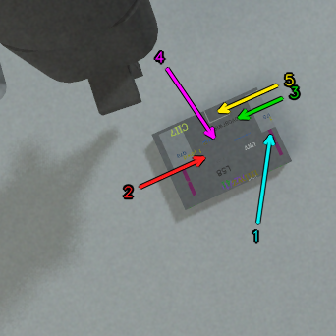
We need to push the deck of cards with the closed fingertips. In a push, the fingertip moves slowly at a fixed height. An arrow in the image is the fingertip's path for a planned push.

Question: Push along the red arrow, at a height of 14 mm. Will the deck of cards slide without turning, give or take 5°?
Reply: Yes.
